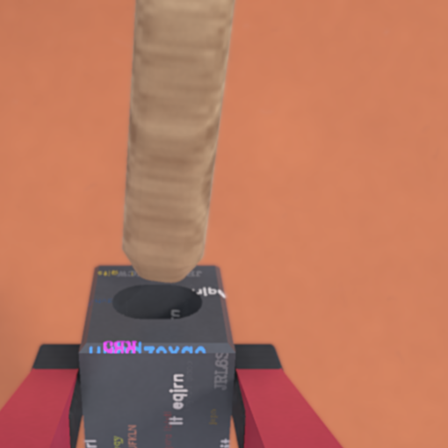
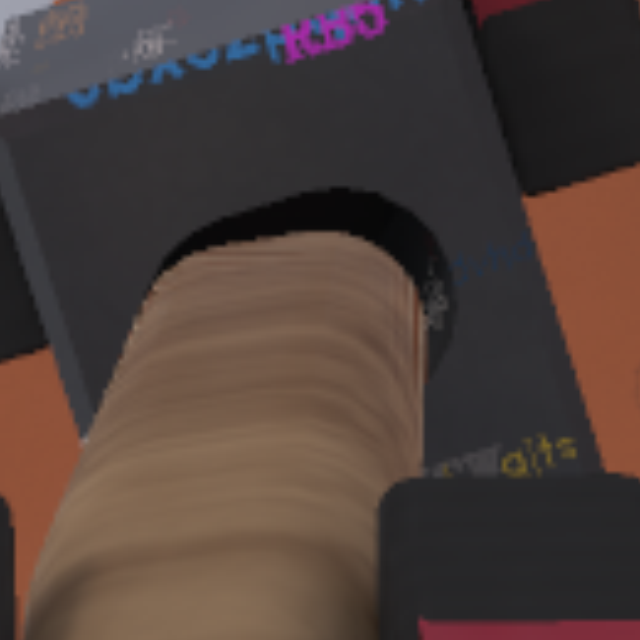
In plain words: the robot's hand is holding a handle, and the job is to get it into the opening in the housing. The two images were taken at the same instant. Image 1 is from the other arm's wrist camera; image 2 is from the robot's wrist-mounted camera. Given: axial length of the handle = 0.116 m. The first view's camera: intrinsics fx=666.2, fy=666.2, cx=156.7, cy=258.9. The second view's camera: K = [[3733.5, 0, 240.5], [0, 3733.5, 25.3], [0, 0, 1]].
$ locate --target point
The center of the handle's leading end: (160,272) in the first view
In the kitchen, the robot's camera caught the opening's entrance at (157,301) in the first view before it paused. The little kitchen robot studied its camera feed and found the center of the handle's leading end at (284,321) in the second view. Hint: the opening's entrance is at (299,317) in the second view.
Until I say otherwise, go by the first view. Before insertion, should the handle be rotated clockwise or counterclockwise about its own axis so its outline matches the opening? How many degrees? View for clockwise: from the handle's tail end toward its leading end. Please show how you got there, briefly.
Across its leading end, its midline runs from (136,269) to (184,275)
Matched to the opening, that would run from (136,271) to (184,274)
So it's rolled about 8° clockwise
So: 8° counterclockwise

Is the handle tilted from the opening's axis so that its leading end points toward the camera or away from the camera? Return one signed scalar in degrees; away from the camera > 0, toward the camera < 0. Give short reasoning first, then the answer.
Leading end at (160,272)
30 mm back along its center line: (178,77)
If it were straight, that would be at (161,75)
The difference has a component of 1.4 px toward the camera
At about 1.6 px/mm, that's 1.4 / 1.6 = 0.9 mm
Its tail end leans asin(0.9 / 30) = 2° that way, so its leading end points away from the camera
So: +2

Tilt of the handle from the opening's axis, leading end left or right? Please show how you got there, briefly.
Leading end at (160,272)
30 mm back along its center line: (178,77)
If it were straight, that would be at (161,75)
The difference has a component of 16.8 px right
At about 7.51 px/mm, that's 16.8 / 7.51 = 2.2 mm
Its tail end leans asin(2.2 / 30) = 4° that way, so its leading end points left
So: Left

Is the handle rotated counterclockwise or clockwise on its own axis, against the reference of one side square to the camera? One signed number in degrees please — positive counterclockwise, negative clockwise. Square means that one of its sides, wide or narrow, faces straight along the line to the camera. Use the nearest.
-5

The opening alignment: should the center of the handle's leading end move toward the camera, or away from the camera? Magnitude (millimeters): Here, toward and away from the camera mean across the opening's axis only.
1.3 mm away

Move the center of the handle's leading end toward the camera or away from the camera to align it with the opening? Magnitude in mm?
1.3 mm away

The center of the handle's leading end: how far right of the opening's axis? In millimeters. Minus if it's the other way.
+0.5

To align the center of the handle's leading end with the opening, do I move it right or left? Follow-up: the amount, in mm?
0.5 mm left
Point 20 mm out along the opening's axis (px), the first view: (157,183)
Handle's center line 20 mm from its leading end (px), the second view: (260,427)
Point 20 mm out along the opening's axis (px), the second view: (318,421)
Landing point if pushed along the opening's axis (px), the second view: (279,294)
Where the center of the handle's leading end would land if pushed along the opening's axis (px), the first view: (160,305)

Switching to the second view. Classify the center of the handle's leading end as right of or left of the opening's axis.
Left
